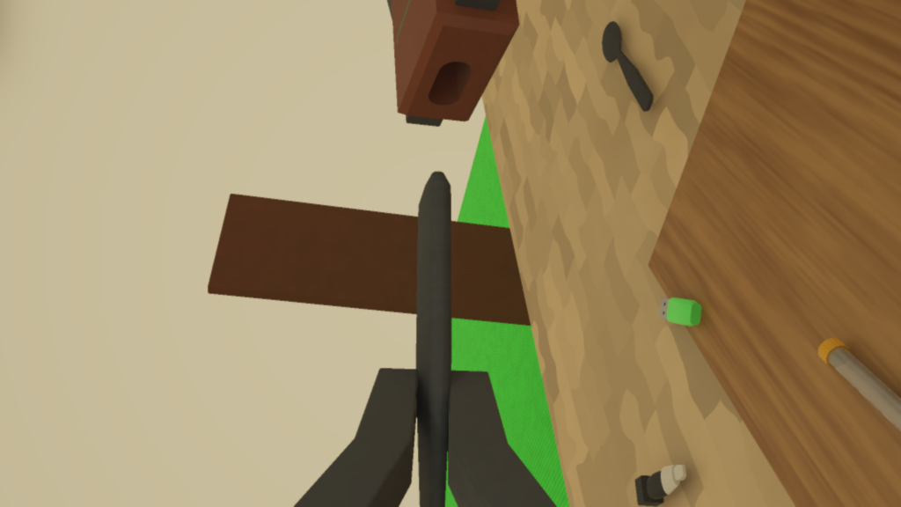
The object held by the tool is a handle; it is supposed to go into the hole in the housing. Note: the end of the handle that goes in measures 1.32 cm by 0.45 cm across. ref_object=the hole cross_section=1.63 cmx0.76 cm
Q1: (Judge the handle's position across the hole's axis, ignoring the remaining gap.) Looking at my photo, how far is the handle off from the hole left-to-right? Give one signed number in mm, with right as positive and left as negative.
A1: -5.1 mm

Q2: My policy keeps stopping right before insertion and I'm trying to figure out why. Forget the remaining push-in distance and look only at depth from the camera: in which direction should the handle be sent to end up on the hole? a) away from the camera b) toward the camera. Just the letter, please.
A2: a

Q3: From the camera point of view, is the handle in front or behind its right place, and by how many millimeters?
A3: In front, 1.2 mm

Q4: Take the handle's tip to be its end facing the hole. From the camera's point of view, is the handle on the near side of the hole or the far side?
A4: The near side.

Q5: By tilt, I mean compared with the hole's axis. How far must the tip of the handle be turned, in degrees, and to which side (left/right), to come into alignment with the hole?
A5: 4 degrees, left

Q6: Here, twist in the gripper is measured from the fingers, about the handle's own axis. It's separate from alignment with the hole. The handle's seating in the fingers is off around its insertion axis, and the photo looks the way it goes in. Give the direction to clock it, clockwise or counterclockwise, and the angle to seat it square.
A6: counterclockwise, 16°
